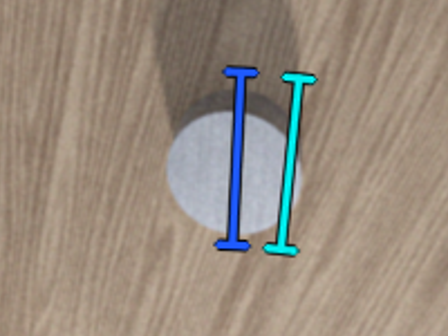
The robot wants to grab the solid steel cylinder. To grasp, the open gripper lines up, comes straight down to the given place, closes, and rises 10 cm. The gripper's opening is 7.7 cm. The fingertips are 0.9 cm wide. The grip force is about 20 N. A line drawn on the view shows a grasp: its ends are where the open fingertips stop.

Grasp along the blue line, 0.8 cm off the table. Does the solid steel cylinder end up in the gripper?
Yes.
